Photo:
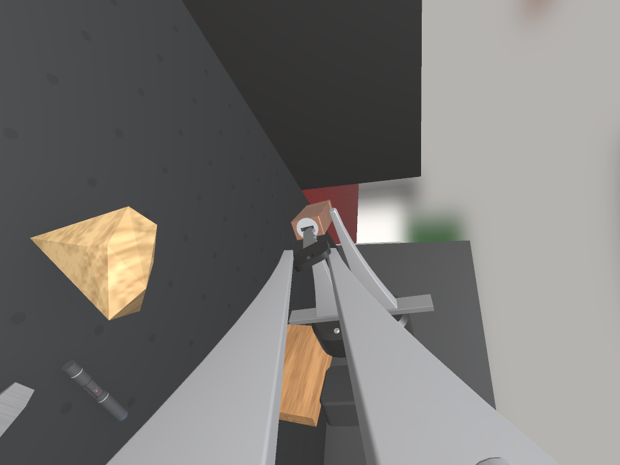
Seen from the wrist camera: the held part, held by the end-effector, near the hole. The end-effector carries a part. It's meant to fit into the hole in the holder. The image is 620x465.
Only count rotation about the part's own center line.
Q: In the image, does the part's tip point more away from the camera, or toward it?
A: away

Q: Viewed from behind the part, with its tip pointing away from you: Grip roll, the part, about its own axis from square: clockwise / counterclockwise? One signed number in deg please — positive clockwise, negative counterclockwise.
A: -26

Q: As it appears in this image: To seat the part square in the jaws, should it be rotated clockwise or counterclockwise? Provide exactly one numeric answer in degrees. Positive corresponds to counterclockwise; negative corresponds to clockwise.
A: -26

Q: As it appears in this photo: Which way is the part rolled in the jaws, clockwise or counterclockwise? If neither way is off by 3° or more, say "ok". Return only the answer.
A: counterclockwise
